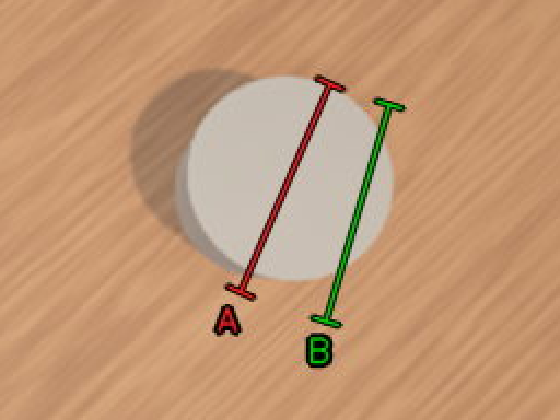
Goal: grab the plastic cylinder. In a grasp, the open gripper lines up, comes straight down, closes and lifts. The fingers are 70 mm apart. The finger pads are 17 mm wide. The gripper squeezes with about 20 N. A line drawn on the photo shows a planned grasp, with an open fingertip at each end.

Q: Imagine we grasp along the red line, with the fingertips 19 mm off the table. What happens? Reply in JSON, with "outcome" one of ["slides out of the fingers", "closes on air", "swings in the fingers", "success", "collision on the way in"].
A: {"outcome": "success"}
